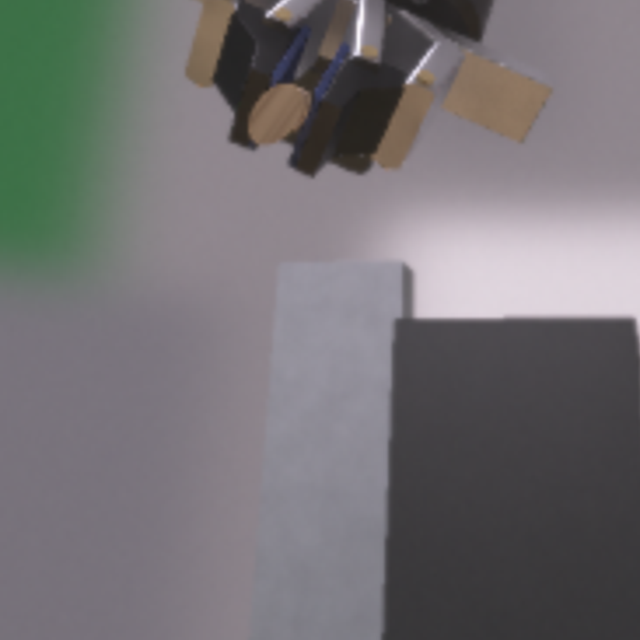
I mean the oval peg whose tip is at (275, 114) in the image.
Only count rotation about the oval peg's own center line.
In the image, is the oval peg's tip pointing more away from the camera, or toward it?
Toward
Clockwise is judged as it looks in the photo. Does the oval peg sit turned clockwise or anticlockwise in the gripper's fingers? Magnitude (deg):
Clockwise, 12.0 degrees
